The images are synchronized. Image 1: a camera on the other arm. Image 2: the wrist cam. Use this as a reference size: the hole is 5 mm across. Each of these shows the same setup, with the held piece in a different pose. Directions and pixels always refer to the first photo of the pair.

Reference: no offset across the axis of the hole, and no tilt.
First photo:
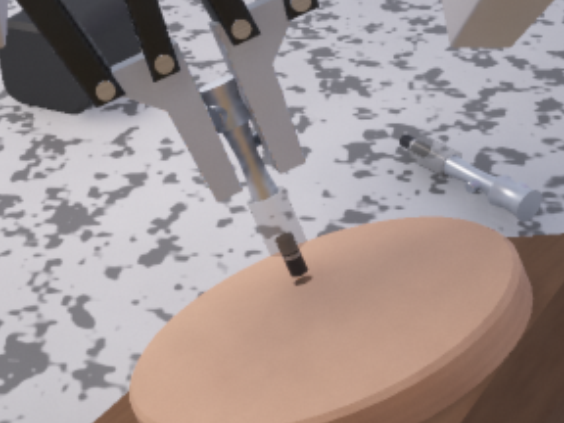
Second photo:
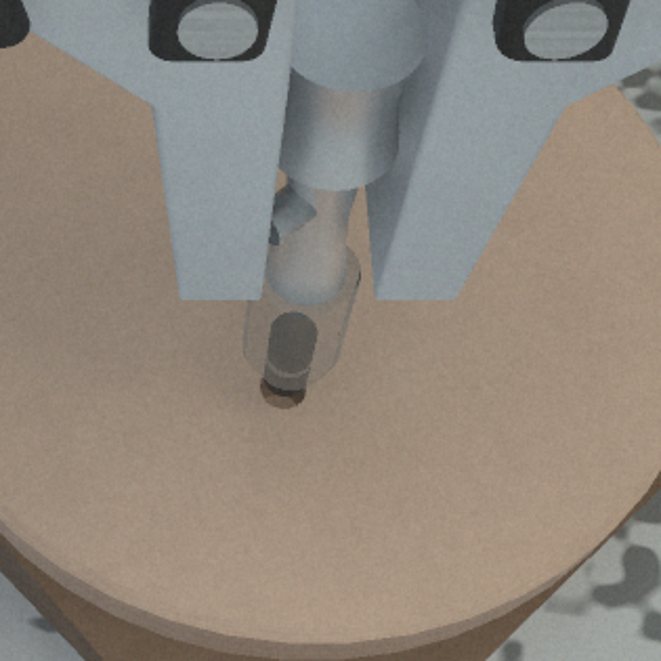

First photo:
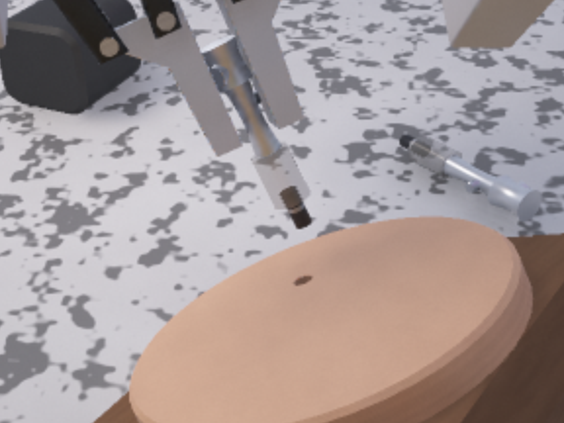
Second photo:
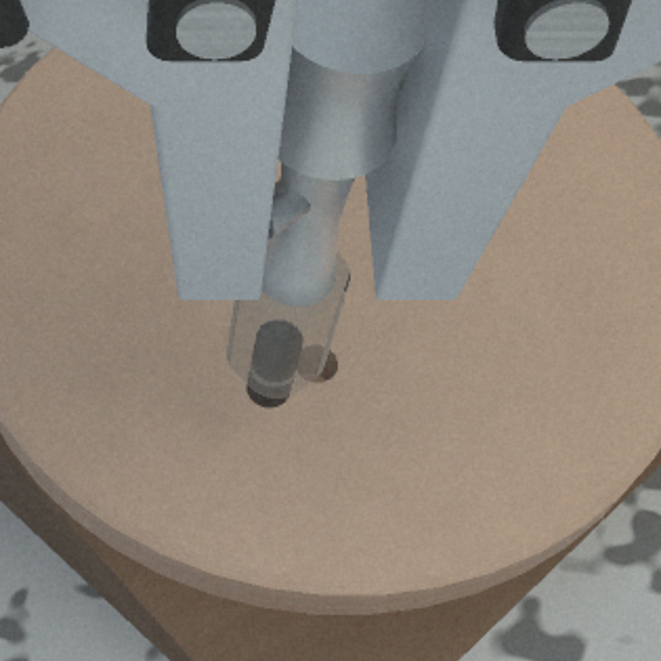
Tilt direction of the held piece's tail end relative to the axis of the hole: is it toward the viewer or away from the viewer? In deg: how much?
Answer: 2° toward
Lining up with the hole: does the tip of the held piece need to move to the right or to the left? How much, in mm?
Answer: 6.1 mm left
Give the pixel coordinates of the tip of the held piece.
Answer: (304, 224)

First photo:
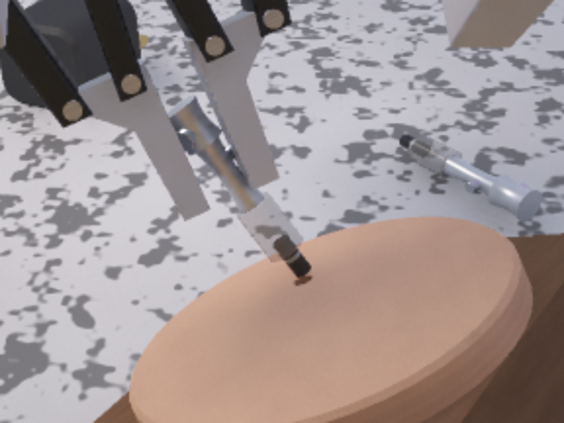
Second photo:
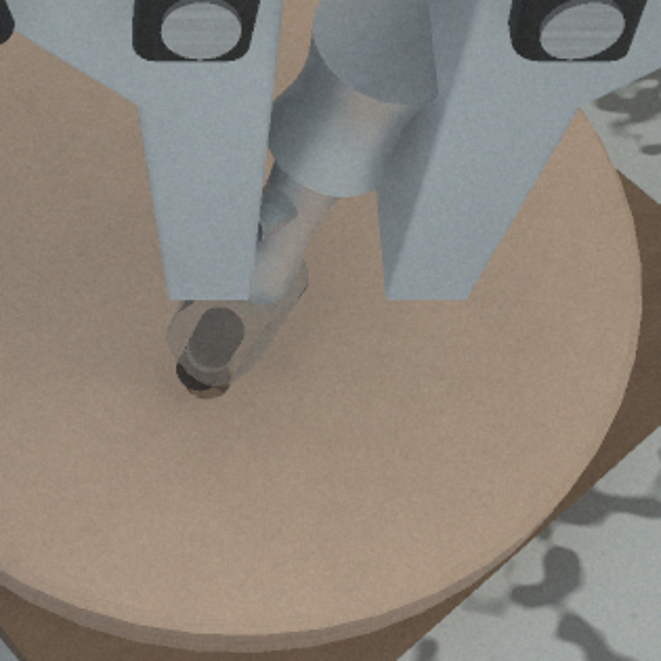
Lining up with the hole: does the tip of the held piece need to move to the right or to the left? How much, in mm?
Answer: 1.1 mm left
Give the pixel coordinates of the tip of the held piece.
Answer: (304, 271)
